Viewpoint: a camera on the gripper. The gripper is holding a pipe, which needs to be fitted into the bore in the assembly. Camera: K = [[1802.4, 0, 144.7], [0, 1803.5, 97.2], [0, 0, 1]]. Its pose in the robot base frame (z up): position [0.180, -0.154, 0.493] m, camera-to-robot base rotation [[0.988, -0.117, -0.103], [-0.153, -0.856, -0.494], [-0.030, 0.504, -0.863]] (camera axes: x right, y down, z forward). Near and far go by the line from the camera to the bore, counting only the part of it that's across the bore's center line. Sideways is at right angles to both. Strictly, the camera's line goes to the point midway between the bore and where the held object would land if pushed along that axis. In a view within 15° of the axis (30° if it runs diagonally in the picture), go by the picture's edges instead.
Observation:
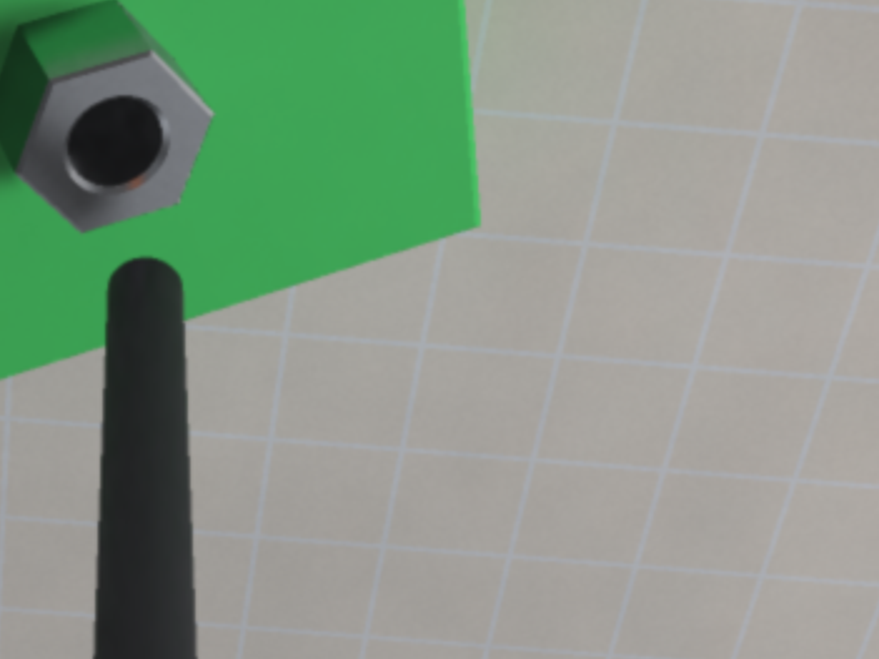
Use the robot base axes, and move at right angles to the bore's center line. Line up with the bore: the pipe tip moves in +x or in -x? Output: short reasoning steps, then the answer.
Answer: Move right ≈ 4.4 mm, along [0.91, 0.28, -0.32]
Move away from the camera ≈ -9.3 mm, along [0.27, -0.96, -0.09]
x: 4.4 × 0.91 + -9.3 × 0.27 = 1.5 mm
Final answer: +x

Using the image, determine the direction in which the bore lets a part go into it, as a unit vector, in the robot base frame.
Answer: [-0.33, 0.00, -0.94]

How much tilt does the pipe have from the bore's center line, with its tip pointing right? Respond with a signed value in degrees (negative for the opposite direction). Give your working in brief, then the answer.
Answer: Tip at [145, 290]
30 mm back along its center line: [145, 497]
If it were straight, that would be at [264, 501]
The difference has a component of 99.8 px left
At about 13.45 px/mm, that's 99.8 / 13.45 = 7.4 mm
Its tail end leans asin(7.4 / 30) = 14° that way, so its tip points right
Final answer: 14

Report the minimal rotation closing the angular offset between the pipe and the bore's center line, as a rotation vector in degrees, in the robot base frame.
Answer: [5, 17, -2]

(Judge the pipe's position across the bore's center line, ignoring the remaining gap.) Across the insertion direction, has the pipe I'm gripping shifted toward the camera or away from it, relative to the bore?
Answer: It has shifted away from the camera.

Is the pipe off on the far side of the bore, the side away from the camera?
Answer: Yes

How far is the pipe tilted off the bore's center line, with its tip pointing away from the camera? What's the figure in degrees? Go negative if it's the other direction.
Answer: 10

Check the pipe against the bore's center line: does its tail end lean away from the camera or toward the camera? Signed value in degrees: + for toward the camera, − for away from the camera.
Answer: 10

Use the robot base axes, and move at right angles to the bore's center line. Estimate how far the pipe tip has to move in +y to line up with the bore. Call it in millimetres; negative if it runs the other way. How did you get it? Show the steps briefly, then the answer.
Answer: Move right ≈ 4.4 mm, along [0.91, 0.28, -0.32]
Move away from the camera ≈ -9.3 mm, along [0.27, -0.96, -0.09]
y: 4.4 × 0.28 + -9.3 × -0.96 = 10.2 mm
Final answer: 10.2
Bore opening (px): [117, 145]
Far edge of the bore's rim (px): [138, 181]
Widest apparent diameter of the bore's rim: 99 px
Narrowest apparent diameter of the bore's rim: 83 px
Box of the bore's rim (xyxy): [69, 101, 164, 189]
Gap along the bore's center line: 8.5 mm
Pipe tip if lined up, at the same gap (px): [145, 190]
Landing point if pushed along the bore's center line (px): [118, 242]
